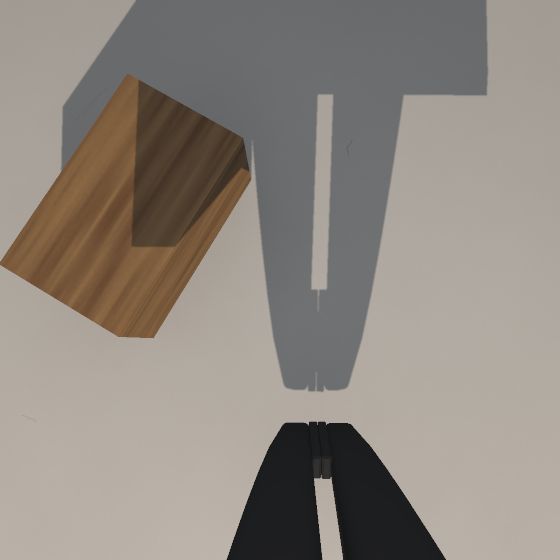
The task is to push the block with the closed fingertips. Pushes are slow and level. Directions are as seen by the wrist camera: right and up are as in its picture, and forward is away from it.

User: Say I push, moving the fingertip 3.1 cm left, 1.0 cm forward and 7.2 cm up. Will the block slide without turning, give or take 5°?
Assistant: No
